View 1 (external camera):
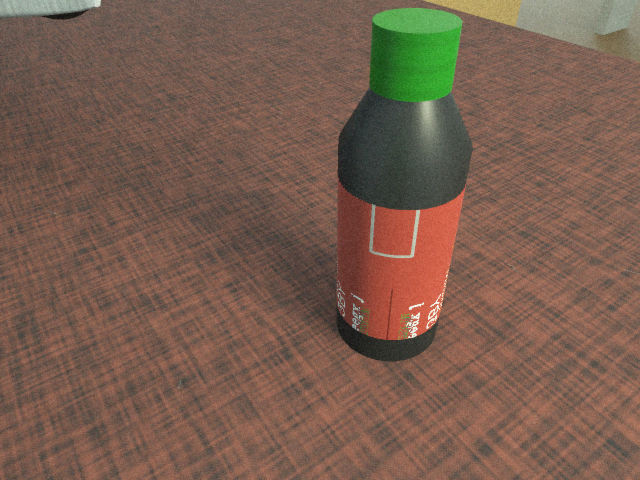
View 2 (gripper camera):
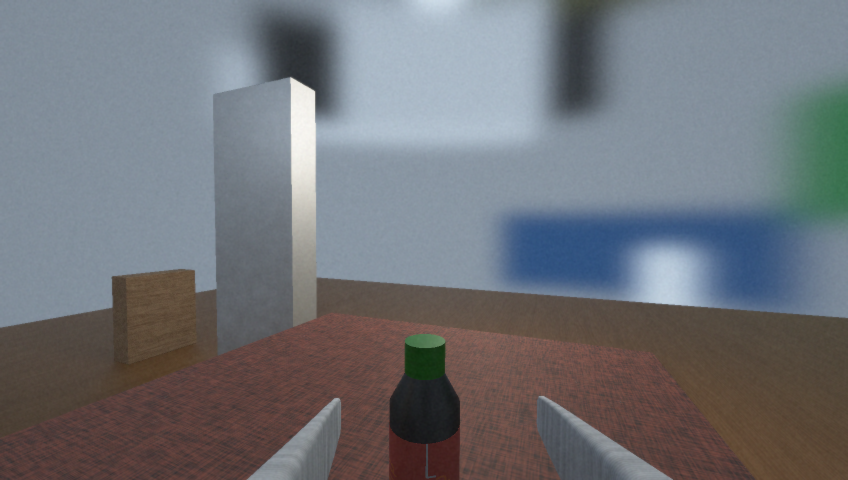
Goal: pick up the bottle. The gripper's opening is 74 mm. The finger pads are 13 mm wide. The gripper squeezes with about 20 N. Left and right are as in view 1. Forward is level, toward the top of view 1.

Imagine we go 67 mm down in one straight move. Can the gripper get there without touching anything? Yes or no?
Yes
